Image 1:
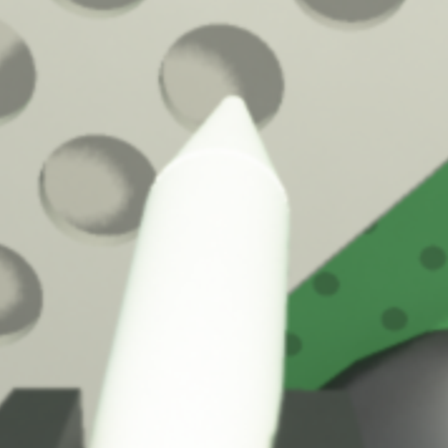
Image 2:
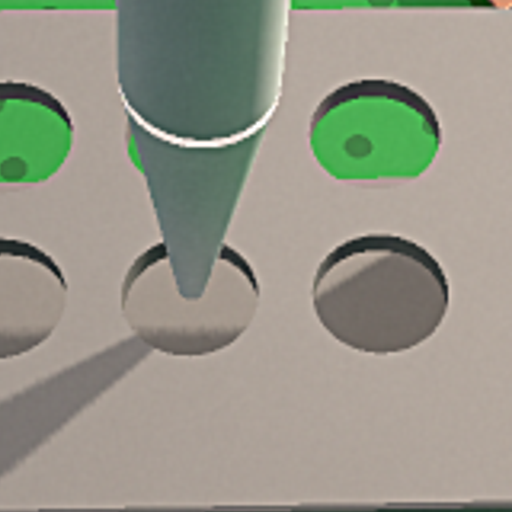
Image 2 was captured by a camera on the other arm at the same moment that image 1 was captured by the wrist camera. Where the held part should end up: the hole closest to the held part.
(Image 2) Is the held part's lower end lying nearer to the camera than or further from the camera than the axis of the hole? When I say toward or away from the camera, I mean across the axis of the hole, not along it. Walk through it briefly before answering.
Image 2: tip at [191, 288], hole at [189, 295]
Image 1: tip at [233, 108], hole at [221, 83]
Let g be the gap along the axis, d the offset away from image 2's camera, and s the offset to the right in image 2
s ≈ 0.2 mm
In image 2 it looks 0.6 mm out along the axis: 0.5 g + 0.87 d = 0.6
In image 1 it looks 2.0 mm out along the axis: 0.35 g - 0.38 d - 0.86 s = 2.0
Solving: g = 4.3 mm, d = -1.8 mm
Answer: Nearer
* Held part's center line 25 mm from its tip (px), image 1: [220, 197]
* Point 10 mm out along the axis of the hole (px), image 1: [210, 120]
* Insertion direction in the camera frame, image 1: [0.00, -0.41, 0.91]
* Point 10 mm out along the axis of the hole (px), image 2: [182, 236]
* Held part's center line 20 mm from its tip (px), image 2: [196, 156]
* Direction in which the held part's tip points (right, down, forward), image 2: [-0.12, 0.42, 0.90]
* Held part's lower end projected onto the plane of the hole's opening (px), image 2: [194, 312]
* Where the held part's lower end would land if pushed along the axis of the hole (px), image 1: [237, 92]
